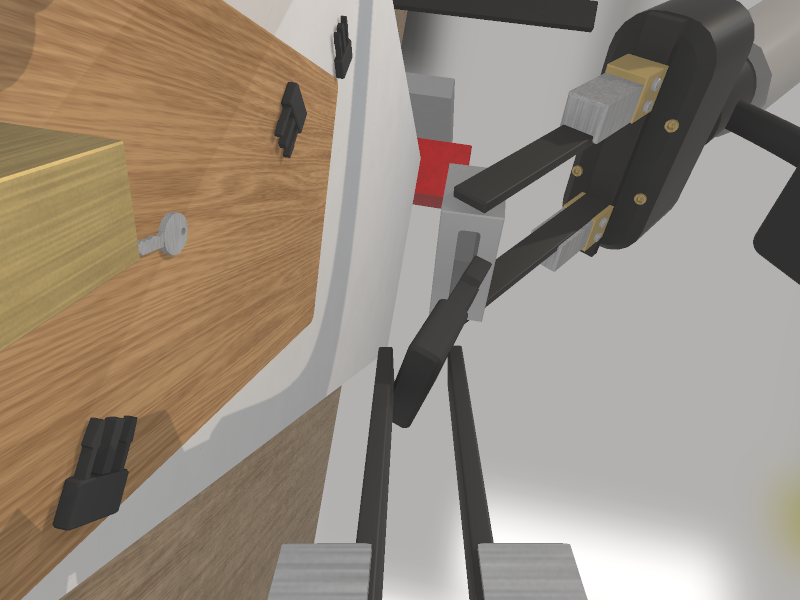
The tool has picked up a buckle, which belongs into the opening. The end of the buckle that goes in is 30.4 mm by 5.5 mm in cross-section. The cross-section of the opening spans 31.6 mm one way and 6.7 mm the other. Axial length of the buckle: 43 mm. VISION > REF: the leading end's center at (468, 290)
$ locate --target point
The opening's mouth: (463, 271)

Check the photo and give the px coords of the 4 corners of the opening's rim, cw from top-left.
(458, 229), (481, 232), (467, 308), (447, 305)
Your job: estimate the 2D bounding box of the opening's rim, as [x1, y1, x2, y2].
[447, 229, 481, 308]
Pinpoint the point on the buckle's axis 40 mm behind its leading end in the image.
(413, 382)
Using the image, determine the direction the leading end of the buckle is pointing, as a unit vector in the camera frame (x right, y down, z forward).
[0.45, -0.59, 0.67]
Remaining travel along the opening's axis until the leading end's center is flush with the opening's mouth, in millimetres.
6.5 mm
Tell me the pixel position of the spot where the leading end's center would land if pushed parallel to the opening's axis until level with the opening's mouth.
(470, 276)
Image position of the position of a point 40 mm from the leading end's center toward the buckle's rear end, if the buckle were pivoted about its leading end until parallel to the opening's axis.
(457, 397)
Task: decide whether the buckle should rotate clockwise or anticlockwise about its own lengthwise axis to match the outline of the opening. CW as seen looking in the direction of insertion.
anticlockwise
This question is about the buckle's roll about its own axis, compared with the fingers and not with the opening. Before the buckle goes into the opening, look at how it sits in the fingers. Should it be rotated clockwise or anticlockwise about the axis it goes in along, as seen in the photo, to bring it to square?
It should be rotated anticlockwise.
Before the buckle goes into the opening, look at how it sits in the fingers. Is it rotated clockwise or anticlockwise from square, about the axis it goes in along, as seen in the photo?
It's rotated clockwise from square.
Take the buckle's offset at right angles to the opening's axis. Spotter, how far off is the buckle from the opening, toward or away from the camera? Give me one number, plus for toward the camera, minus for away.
-1.8 mm
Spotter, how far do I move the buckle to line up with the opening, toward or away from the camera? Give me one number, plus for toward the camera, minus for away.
+1.8 mm
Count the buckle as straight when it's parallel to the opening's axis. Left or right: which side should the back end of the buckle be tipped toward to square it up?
Right
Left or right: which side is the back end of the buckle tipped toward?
Left
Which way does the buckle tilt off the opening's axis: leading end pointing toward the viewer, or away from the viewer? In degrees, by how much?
away, 2°
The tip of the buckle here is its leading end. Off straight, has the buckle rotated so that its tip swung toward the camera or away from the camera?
Away from the camera
